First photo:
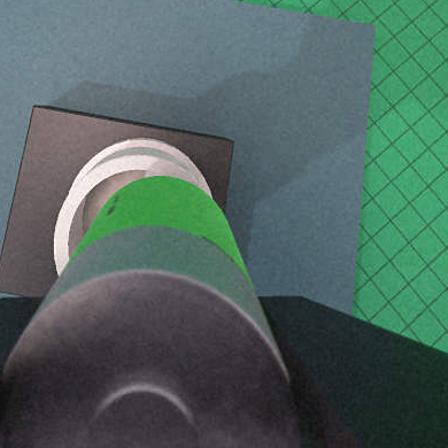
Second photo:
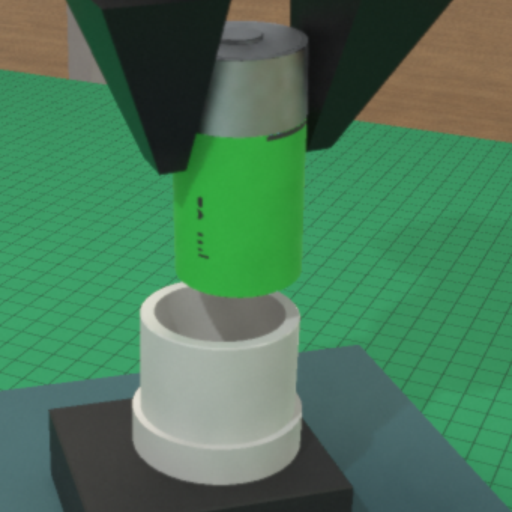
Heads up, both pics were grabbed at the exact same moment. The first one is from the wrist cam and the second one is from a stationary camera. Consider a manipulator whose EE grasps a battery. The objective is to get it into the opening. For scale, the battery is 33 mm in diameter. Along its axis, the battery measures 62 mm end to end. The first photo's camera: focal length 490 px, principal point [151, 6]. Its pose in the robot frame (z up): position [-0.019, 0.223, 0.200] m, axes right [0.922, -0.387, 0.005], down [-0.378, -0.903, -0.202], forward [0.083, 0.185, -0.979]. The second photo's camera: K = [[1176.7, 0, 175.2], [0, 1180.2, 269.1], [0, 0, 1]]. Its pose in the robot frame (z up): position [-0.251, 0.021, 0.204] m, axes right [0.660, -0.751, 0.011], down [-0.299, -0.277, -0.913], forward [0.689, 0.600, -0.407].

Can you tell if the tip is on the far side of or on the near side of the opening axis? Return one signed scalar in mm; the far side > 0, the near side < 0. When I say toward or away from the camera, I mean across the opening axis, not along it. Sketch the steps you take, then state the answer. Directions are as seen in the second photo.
The second photo: tip at [238, 268], opening at [220, 311]
The first photo: tip at [161, 251], opening at [137, 242]
Let g be the gap along the axis, d the offset away from the second photo's camera, and s the offset to the right in the second photo
s ≈ 4.4 mm
In the second photo it looks 11.3 mm out along the axis: 0.9 g + 0.44 d = 11.3
In the first photo it looks 1.3 mm out along the axis: 0.24 g - 0.88 d + 0.4 s = 1.3
Solving: g = 10.9 mm, d = 3.5 mm
Answer: 3.5

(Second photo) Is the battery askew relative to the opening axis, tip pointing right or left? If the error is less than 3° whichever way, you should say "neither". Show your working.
Tip at [238, 268]
50 mm back along its center line: [238, 83]
If it were straight, that would be at [245, 80]
The difference has a component of 6.1 px left
At about 4.13 px/mm, that's 6.1 / 4.13 = 1.5 mm
Its tail end leans asin(1.5 / 50) = 2° that way, so its tip points right
Answer: neither

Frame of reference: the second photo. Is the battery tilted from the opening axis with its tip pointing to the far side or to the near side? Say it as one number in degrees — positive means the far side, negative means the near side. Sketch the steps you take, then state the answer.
If it were straight, the battery would be seen about 66° from end-on
It's seen about 63° from end-on
Its tail end leans 66 - 63 = 3° to the near side, so its tip points to the far side
Answer: 3
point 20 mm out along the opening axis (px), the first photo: [135, 268]
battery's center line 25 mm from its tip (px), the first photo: [156, 297]
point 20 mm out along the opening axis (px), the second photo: [222, 240]
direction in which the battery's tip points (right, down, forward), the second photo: [0.02, 0.89, 0.46]
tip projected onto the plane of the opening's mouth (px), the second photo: [236, 306]
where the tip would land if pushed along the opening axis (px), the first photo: [160, 238]

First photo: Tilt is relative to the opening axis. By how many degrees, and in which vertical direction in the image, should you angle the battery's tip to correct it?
2° down

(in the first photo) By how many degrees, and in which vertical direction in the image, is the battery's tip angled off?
2° up

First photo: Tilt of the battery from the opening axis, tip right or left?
right

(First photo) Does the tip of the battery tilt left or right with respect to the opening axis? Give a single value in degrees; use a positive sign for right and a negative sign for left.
3
